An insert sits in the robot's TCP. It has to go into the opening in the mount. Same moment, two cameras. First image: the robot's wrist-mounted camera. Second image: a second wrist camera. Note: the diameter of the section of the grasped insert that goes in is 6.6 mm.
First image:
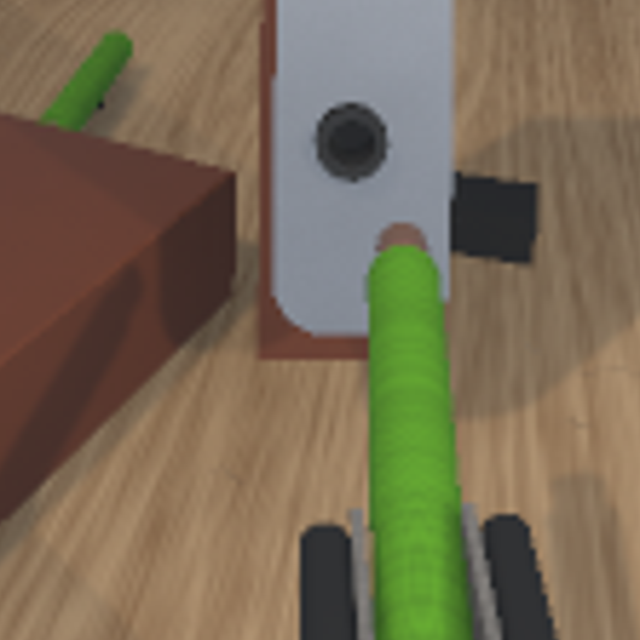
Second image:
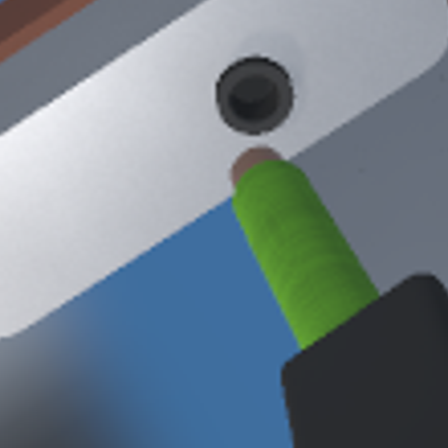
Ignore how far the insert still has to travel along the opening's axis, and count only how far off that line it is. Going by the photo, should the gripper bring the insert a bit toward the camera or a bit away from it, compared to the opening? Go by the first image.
A bit toward the camera, 0.9 mm.
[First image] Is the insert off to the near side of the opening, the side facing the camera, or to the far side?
far
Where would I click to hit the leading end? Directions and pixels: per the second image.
(257, 171)
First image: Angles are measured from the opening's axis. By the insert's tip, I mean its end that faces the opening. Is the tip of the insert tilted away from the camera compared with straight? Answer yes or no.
no
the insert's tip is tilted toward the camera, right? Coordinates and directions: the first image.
yes
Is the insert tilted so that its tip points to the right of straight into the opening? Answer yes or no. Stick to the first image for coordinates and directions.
yes
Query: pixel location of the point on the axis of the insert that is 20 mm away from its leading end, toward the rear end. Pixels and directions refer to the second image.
(304, 256)
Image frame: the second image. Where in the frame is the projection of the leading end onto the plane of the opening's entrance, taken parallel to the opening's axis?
(236, 71)
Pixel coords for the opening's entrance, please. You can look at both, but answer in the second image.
(255, 99)
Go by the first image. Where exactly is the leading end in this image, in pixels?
(402, 244)
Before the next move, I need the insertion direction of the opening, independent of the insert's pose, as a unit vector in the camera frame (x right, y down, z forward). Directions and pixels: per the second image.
[-0.12, -0.33, 0.93]
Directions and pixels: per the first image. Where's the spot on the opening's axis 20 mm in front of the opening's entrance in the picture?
(359, 211)
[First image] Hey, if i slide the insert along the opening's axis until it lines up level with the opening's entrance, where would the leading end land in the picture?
(385, 146)
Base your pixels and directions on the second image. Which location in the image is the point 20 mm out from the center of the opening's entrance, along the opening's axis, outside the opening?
(271, 169)
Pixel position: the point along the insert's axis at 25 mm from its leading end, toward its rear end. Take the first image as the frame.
(409, 393)
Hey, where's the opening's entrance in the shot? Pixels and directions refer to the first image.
(352, 145)
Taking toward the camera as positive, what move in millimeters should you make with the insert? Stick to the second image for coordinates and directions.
-4.6 mm
